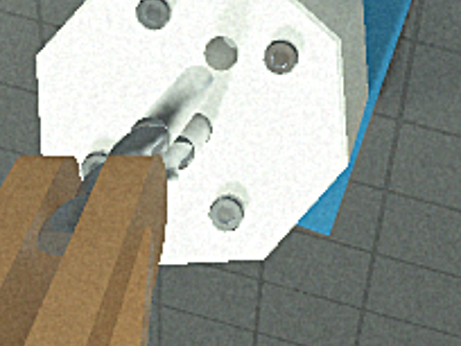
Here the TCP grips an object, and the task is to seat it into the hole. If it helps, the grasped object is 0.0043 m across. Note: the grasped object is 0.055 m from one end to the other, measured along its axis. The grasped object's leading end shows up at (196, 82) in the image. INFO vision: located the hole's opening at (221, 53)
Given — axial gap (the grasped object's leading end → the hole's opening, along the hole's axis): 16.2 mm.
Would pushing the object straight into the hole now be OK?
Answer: Yes. It's lined up and straight, so push it straight in.

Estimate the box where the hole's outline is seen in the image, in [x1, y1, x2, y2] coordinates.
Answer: [203, 35, 238, 70]

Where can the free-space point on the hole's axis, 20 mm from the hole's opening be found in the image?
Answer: (190, 89)

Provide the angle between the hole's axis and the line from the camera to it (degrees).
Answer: 16°

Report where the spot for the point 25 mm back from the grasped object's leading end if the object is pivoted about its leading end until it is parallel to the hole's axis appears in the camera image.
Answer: (147, 140)

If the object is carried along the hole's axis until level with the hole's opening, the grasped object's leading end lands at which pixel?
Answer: (221, 53)

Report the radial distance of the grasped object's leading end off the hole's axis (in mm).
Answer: 0 mm
